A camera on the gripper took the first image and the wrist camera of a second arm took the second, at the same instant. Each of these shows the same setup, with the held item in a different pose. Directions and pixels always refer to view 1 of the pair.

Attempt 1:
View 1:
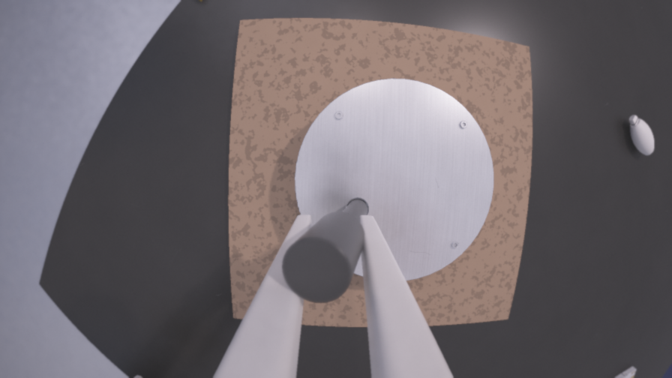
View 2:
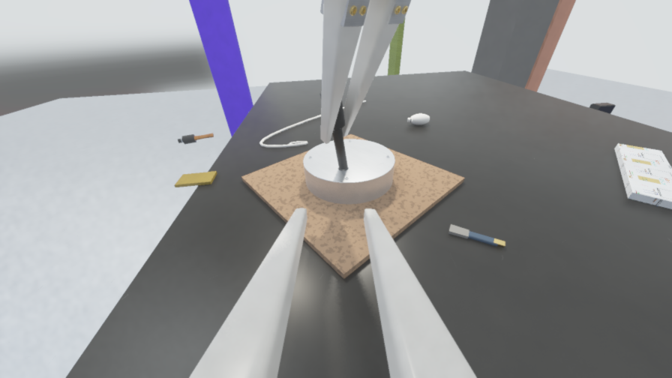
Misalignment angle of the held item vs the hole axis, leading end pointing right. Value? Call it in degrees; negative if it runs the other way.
11

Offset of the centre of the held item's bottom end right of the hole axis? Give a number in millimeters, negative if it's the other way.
0.0

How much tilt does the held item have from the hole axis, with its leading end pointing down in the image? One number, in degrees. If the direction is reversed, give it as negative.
-2

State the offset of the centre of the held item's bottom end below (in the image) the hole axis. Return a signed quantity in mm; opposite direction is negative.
-0.1
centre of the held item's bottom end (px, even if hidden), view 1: x=357, y=209
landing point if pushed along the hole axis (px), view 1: x=357, y=209

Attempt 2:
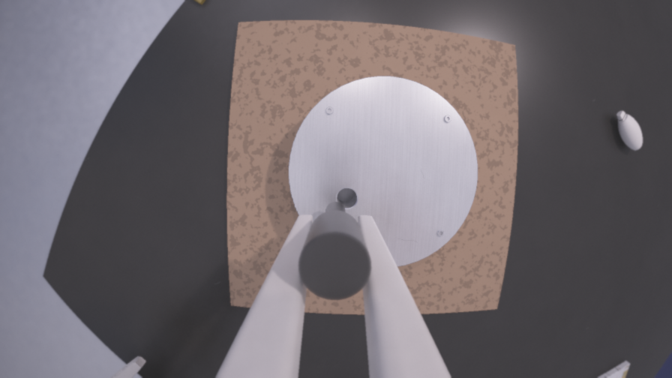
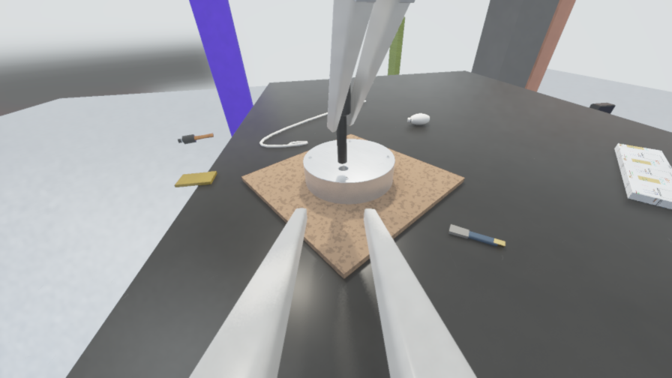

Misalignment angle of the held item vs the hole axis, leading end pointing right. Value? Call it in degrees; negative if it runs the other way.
0

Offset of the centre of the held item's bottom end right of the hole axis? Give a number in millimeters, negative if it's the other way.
-6.3

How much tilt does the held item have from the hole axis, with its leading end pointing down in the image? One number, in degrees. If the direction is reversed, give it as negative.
0

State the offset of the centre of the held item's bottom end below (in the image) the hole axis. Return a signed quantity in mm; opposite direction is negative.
5.3
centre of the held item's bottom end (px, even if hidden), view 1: x=335, y=211
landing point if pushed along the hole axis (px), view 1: x=335, y=207

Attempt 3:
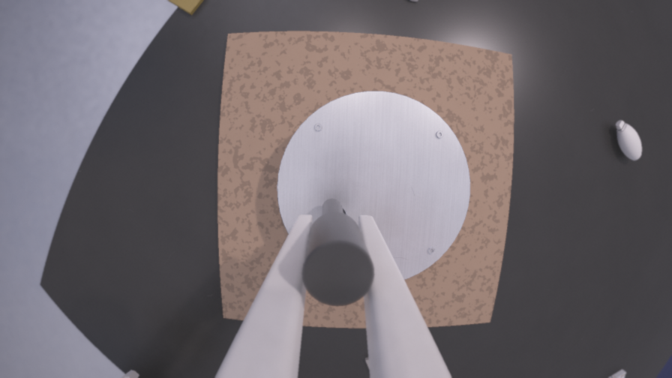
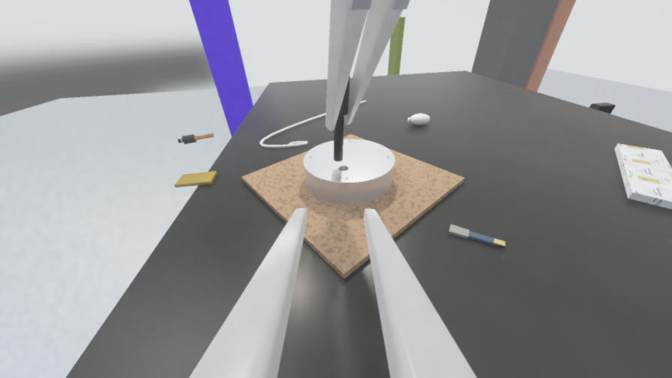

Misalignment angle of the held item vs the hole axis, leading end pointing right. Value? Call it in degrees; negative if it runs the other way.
-2

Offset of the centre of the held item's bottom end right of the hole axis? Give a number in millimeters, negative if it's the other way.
-2.1

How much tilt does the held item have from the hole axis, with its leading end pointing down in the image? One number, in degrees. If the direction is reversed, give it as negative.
-3

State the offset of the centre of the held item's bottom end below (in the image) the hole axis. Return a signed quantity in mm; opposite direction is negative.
-5.8
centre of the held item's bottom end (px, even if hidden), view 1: x=331, y=208
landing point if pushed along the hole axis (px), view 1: x=332, y=205

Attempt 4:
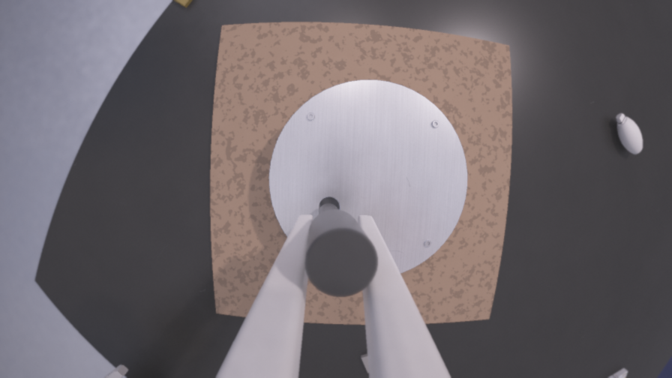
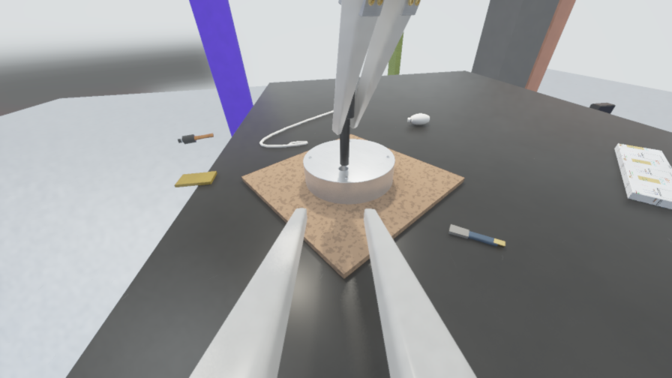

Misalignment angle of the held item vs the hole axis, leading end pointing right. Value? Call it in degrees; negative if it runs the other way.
-4

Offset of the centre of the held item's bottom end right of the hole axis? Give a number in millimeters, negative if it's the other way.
-0.2

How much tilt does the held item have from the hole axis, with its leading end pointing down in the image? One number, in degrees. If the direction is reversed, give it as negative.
1

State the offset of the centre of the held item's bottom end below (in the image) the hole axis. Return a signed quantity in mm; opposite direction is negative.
2.0
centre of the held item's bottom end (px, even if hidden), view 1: x=328, y=213
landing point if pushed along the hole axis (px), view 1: x=328, y=211
